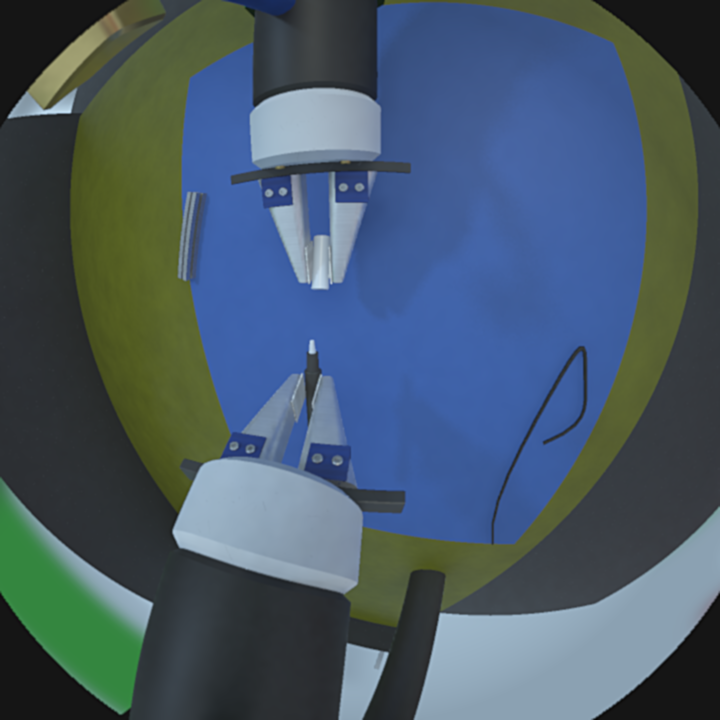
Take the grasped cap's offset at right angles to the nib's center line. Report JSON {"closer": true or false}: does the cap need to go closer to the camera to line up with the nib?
{"closer": true}
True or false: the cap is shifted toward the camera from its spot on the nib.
False
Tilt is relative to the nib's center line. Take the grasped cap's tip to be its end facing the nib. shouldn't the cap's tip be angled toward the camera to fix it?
no
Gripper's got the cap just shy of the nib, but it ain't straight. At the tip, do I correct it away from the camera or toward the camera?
Away
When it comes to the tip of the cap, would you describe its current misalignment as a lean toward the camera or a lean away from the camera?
Toward
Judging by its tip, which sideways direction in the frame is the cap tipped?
Left
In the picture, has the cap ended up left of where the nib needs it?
No
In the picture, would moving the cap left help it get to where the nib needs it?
Yes
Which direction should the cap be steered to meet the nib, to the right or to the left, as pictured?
It should be steered to the left.
